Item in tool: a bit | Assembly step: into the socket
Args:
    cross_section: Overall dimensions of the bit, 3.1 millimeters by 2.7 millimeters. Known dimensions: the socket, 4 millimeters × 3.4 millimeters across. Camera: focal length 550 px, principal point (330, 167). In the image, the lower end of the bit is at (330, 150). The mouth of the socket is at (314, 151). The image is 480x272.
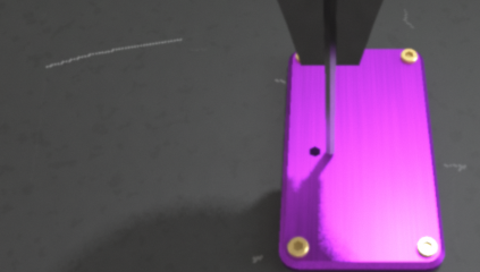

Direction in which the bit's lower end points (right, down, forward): [0.00, 0.52, 0.86]
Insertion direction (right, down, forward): [0.00, 0.50, 0.86]
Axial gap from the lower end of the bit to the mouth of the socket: 1.2 mm
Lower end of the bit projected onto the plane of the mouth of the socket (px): (330, 152)
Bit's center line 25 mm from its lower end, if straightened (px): (330, 101)
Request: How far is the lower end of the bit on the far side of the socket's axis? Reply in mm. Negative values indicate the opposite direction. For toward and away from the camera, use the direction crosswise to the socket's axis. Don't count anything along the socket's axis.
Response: -0.5
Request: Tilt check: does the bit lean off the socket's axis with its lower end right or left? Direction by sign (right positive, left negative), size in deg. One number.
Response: 0
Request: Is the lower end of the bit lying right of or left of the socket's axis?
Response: Right
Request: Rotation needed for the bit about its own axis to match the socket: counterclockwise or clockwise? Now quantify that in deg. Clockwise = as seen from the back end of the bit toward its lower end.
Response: Unclear from this view: somewhere between 16° clockwise and 16° counterclockwise. A closer look or another angle would help.
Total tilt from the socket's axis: 1°
